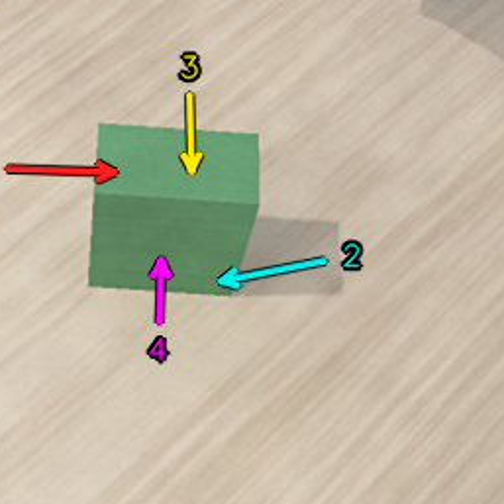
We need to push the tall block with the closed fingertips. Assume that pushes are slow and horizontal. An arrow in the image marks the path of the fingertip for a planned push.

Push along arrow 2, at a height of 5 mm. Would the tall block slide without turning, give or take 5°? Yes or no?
No
